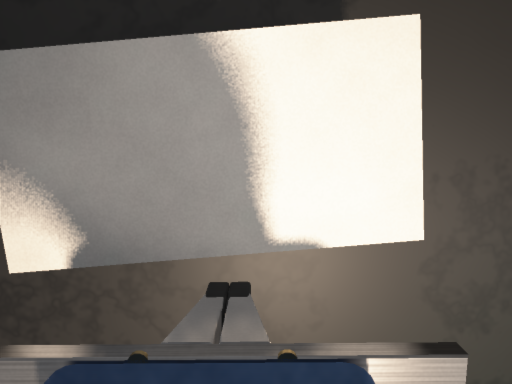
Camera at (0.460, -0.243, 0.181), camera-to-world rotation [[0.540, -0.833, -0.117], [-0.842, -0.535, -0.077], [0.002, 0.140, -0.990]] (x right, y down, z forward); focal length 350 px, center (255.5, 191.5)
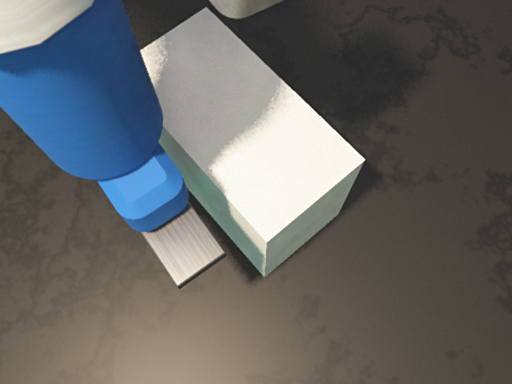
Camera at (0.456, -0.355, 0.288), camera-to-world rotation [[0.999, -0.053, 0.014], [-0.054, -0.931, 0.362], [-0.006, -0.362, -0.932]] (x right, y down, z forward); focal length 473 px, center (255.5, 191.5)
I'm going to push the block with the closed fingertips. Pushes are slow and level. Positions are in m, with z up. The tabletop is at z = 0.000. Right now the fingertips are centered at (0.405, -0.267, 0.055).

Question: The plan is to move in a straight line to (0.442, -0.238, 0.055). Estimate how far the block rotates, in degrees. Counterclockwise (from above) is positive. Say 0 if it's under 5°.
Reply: 0
